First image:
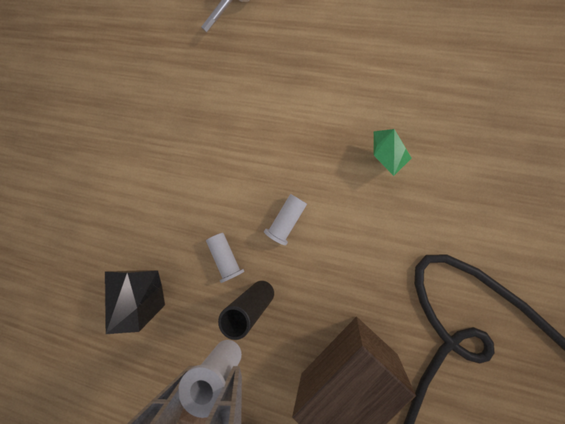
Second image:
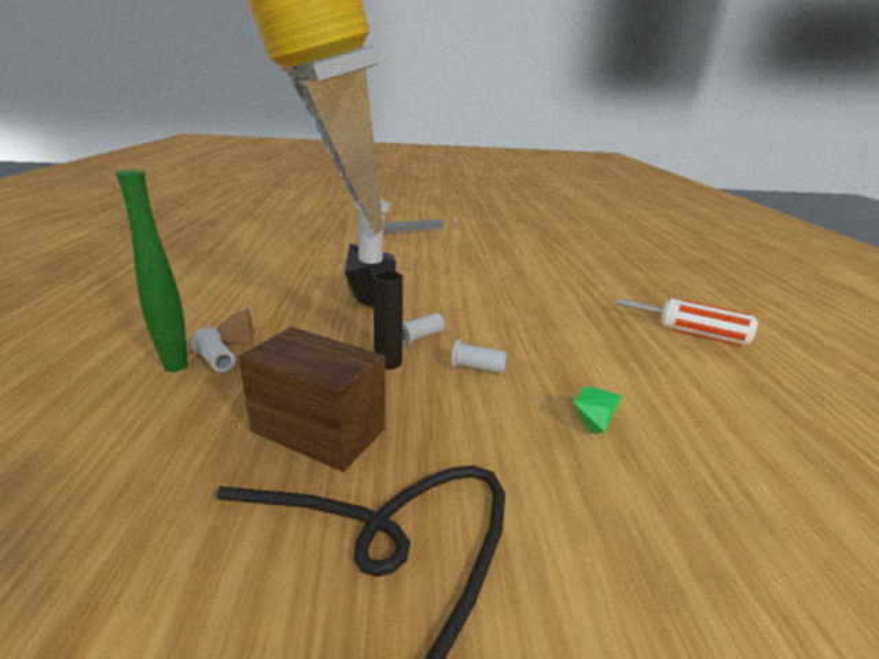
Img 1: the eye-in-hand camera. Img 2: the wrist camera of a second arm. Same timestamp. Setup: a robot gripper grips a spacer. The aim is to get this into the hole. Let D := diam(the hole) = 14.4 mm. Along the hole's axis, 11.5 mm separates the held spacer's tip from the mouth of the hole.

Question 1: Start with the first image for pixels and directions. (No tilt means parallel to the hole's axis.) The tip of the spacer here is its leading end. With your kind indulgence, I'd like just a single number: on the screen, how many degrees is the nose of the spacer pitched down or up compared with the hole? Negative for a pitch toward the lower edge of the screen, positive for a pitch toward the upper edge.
-2.2°
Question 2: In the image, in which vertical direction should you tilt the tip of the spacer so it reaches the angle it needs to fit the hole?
Up
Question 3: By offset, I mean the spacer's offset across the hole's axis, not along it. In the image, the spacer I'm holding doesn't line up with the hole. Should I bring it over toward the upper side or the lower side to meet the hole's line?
upper
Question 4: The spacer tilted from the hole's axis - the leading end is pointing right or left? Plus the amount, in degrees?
3.9° left
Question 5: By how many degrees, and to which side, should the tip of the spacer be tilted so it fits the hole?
3.9° to the right
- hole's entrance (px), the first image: [233, 323]
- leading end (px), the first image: [227, 354]
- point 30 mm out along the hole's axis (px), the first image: [208, 350]
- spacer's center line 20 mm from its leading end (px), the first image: [212, 376]
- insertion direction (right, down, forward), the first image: [0.19, 0.01, 0.98]
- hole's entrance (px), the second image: [388, 276]
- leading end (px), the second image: [370, 258]
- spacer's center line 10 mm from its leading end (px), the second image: [370, 241]
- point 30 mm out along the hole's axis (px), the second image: [388, 224]
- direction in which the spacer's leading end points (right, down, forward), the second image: [-0.10, 0.86, 0.51]
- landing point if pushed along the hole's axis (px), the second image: [370, 277]
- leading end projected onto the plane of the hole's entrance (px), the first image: [236, 343]
